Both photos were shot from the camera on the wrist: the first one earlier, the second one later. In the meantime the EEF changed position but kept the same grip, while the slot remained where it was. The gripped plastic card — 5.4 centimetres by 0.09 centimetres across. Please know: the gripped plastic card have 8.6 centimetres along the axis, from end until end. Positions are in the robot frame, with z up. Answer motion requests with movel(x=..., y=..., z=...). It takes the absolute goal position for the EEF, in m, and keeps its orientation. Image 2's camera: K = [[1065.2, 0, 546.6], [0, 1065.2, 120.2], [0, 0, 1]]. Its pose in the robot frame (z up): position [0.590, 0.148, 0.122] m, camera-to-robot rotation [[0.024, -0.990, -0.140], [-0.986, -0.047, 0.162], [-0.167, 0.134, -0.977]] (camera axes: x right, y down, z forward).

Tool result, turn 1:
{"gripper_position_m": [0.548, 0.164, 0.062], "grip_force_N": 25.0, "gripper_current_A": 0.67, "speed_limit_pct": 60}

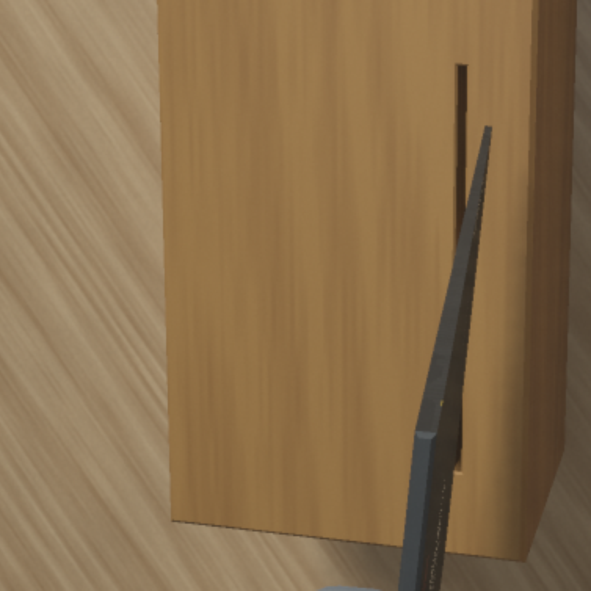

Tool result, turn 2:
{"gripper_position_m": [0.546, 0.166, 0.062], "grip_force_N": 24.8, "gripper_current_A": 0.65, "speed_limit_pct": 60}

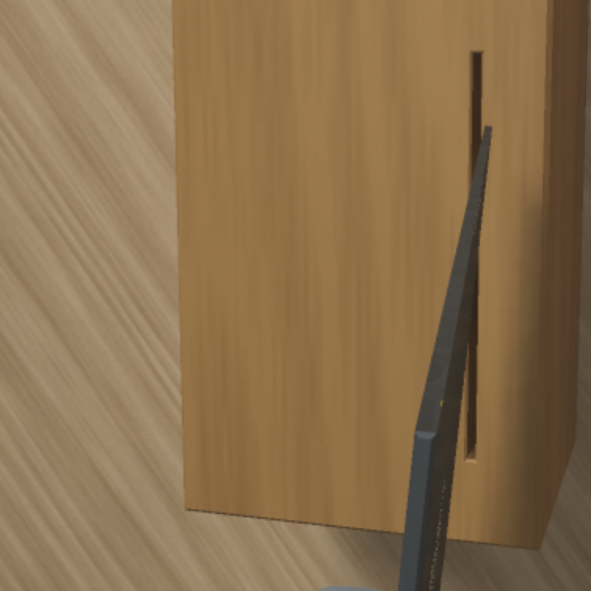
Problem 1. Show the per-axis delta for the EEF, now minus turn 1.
[-0.002, 0.002, 0.000]

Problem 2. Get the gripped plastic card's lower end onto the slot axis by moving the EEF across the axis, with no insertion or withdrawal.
movel(x=0.554, y=0.167, z=0.062)

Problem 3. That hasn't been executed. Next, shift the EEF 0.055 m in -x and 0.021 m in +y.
movel(x=0.491, y=0.187, z=0.062)
